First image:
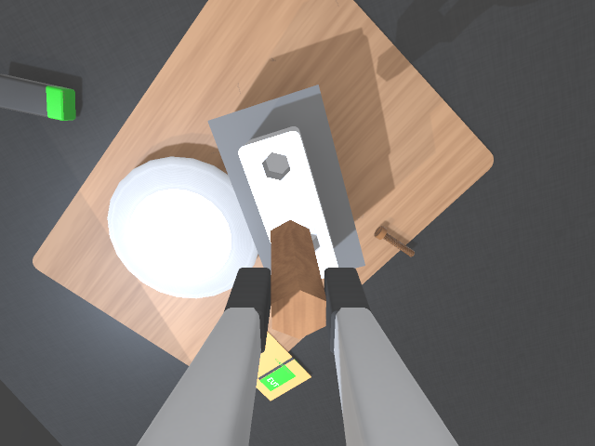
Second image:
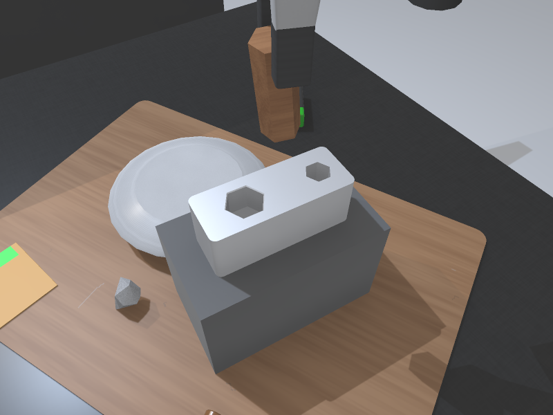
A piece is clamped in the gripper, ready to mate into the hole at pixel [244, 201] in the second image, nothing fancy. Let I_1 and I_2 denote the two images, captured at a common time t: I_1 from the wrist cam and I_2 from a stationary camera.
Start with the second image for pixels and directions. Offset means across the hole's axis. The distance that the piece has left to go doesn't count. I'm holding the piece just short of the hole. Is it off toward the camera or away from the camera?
It's off away from the camera.
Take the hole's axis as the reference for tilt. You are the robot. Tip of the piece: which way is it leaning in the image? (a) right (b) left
a
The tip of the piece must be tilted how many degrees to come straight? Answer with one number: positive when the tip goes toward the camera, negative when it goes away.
+5°
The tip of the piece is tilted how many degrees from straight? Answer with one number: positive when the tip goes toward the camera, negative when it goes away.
-5°
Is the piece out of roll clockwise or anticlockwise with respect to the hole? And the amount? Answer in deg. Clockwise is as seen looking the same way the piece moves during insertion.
17° clockwise
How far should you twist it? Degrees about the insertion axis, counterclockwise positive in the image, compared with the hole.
+17
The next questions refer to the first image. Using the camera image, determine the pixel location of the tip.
(290, 239)
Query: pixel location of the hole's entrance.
(301, 242)
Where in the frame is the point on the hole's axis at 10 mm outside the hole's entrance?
(301, 250)
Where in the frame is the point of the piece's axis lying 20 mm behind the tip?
(293, 267)
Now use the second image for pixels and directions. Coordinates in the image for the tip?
(280, 127)
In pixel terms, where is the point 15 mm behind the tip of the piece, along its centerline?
(278, 101)
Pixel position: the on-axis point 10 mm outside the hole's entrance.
(243, 187)
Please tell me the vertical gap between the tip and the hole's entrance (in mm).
38.4
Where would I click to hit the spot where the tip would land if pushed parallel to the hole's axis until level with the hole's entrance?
(279, 188)
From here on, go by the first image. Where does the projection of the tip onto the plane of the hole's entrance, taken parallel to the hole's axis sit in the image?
(291, 209)
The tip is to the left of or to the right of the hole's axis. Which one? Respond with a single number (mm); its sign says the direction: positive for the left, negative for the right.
5.0
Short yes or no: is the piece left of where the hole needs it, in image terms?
Yes
